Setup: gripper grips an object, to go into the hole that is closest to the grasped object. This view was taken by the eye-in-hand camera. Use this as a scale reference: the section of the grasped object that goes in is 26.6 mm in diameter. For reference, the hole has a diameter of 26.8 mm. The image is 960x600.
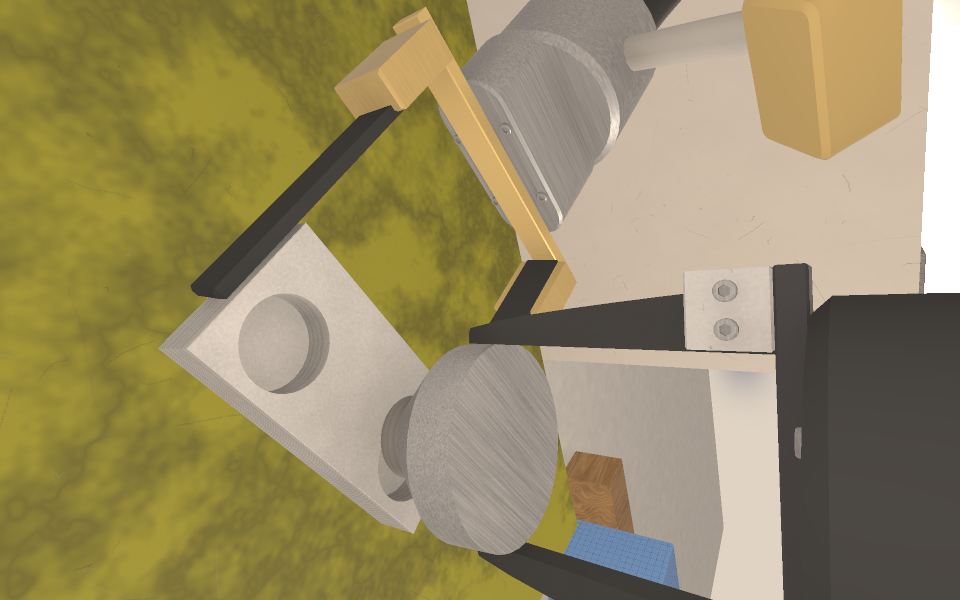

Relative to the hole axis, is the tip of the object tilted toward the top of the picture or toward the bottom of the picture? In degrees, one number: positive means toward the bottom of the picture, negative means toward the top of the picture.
3
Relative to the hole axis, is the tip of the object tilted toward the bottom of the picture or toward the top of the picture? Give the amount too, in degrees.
down, 3 degrees
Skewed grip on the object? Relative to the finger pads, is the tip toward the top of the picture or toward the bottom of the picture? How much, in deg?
down, 4 degrees
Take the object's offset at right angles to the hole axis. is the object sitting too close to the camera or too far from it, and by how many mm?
too close to the camera, 3.0 mm
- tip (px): (408, 435)
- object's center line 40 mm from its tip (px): (510, 443)
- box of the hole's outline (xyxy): [378, 418, 435, 501]
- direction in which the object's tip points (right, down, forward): [-0.81, 0.10, 0.57]
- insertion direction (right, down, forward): [-0.80, 0.05, 0.59]
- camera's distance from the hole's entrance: 17.5 cm
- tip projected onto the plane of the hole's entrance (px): (406, 435)
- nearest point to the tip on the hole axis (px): (410, 459)
